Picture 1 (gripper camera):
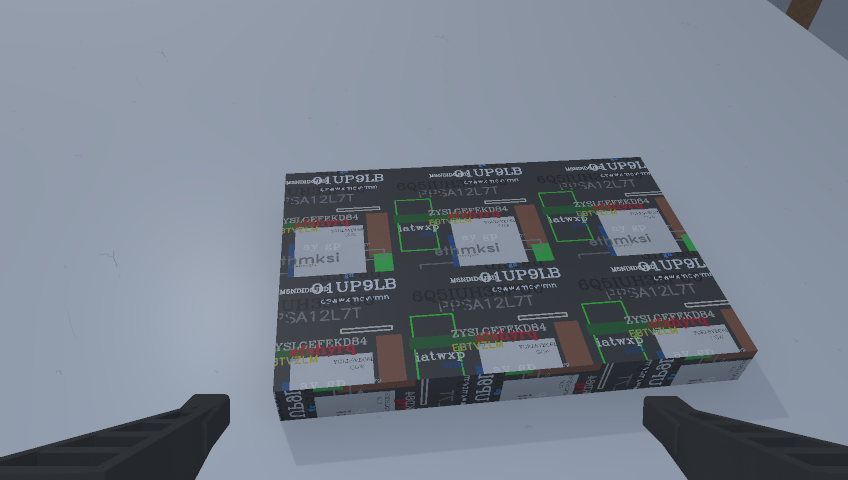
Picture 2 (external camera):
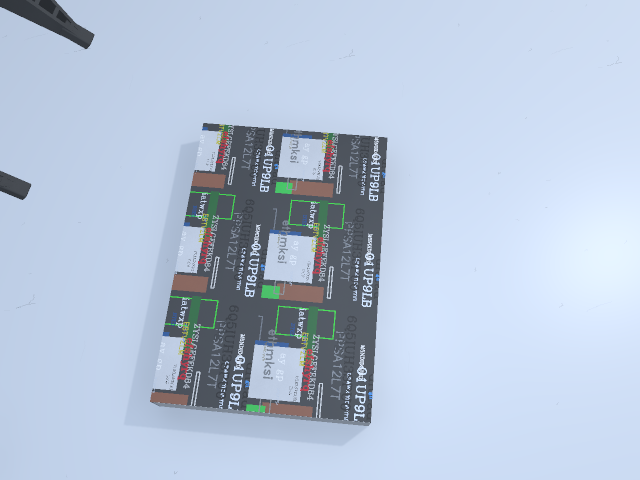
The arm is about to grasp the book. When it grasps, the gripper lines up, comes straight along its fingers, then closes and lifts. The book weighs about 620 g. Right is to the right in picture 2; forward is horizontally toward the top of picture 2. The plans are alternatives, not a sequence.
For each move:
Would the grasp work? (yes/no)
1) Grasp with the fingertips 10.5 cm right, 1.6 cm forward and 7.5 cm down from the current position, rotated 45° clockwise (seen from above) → no
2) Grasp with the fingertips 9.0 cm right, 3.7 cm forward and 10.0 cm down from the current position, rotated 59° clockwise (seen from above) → no
